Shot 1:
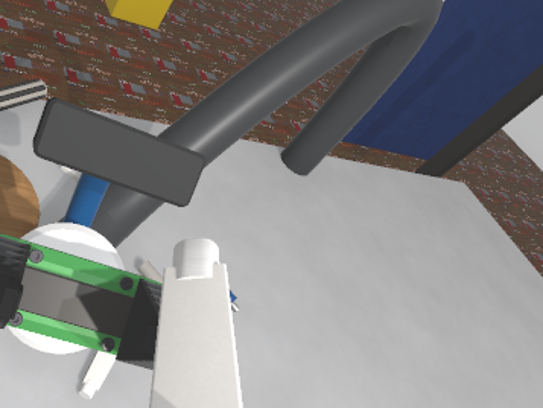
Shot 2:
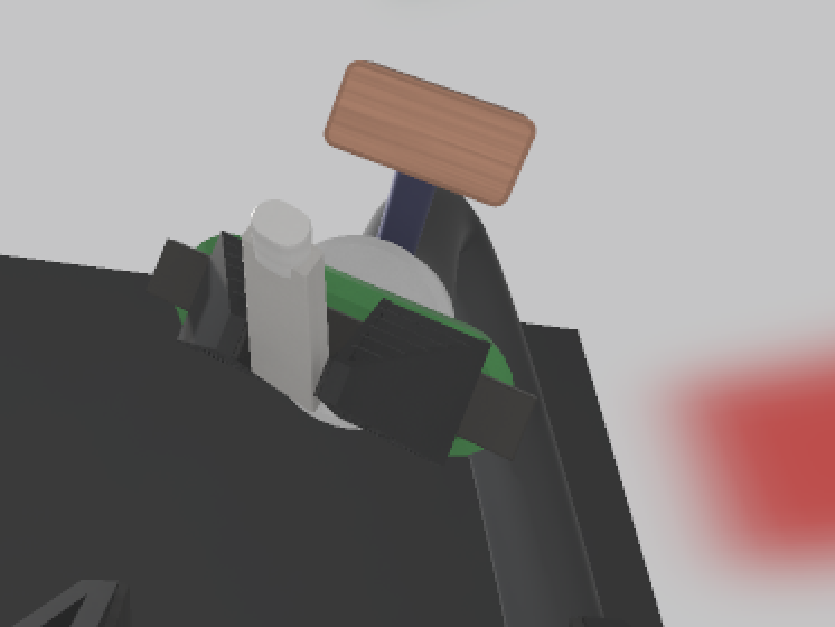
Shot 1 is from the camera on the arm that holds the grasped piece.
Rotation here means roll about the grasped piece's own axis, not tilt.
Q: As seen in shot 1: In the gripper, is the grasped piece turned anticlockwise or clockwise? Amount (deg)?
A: anticlockwise, 9 deg

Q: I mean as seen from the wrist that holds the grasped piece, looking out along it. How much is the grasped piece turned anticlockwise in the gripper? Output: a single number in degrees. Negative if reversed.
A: +9
